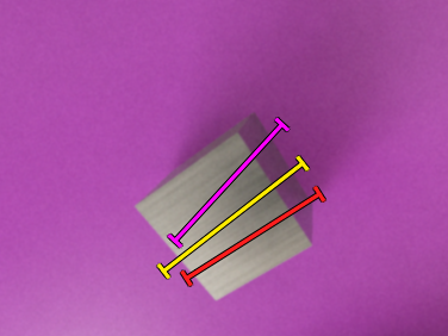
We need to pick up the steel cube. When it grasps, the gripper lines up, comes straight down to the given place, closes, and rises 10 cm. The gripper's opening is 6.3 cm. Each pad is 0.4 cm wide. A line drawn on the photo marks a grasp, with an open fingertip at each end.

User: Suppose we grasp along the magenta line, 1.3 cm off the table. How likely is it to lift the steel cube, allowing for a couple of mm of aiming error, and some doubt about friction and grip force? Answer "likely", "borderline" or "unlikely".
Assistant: likely
